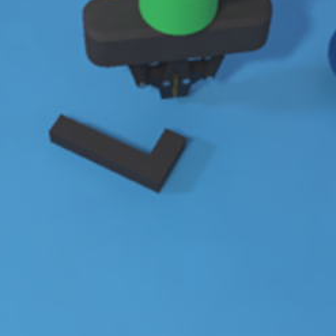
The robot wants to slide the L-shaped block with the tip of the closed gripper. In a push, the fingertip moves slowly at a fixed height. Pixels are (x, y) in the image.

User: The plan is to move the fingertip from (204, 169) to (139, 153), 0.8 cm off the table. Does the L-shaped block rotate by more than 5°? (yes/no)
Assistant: no
